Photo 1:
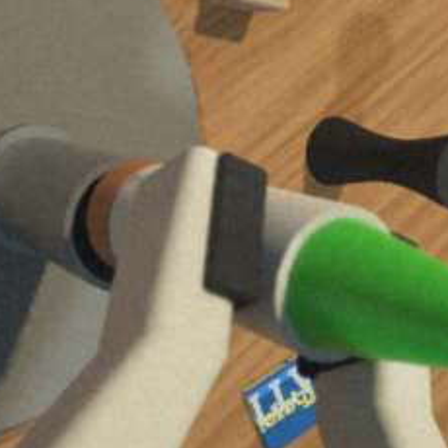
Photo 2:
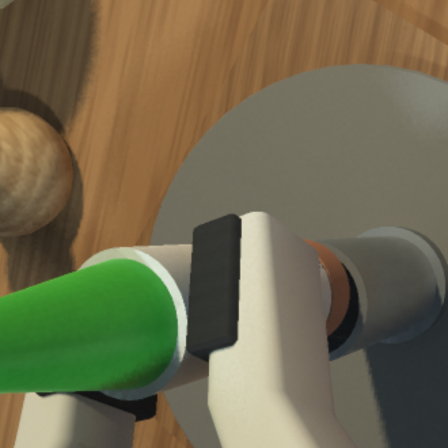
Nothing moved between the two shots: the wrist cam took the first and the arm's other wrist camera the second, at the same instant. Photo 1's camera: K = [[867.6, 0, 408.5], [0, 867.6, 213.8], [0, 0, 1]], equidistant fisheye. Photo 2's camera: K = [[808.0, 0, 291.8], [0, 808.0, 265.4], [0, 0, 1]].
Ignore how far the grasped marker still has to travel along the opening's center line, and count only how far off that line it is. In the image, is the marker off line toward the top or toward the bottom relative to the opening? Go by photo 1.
Toward the top

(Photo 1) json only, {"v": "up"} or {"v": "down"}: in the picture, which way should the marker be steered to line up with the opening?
{"v": "down"}
